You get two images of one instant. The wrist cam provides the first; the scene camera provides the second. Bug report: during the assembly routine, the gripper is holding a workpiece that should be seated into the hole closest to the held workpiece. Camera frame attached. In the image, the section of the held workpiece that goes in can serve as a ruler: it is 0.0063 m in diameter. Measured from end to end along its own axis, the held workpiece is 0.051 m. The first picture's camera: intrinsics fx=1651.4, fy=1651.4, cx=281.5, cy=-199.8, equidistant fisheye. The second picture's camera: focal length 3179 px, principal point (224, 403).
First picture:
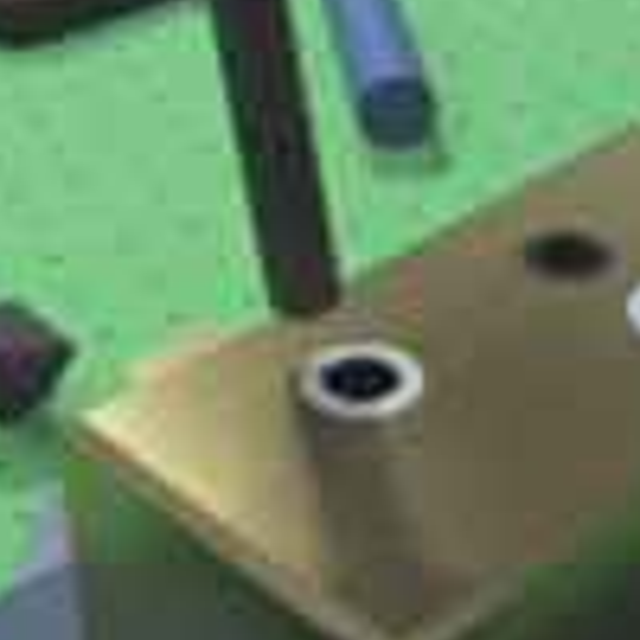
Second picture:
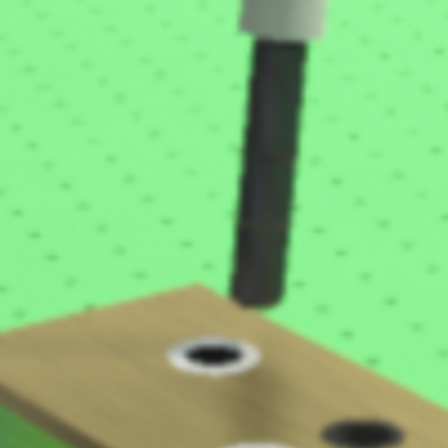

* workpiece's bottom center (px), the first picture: (308, 308)
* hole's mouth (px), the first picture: (361, 379)
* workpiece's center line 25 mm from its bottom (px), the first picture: (253, 30)
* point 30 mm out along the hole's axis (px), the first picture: (364, 49)
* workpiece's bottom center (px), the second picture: (255, 305)
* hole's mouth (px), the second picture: (214, 356)
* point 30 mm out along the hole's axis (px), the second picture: (215, 92)
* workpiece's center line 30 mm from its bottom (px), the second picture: (281, 34)
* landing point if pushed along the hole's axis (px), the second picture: (255, 343)
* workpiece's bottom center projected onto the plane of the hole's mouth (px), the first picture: (308, 352)
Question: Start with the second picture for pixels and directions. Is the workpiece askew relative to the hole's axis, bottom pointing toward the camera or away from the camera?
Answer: toward
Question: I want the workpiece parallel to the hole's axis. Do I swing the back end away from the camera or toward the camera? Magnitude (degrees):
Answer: toward, 8.5 deg
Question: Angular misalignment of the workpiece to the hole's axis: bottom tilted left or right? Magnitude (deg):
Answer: left, 4.7 deg
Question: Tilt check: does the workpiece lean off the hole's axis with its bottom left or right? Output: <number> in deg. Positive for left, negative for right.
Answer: 4.7
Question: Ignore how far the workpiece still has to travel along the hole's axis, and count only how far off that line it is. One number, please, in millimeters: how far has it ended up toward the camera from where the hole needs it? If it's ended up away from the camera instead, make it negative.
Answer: -3.8 mm
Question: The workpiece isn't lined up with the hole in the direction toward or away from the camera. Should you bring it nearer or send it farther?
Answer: Nearer
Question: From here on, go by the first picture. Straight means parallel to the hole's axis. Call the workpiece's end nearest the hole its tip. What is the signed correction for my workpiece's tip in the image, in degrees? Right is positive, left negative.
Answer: -9.1°
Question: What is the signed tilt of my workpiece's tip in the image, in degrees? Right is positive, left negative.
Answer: 9.1°
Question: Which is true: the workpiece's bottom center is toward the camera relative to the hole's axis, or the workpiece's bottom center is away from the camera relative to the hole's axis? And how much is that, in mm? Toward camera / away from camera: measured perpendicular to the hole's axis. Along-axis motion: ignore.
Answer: away, 3.9 mm
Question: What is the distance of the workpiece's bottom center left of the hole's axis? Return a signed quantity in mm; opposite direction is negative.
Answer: 4.4
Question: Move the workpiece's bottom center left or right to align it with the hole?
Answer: right
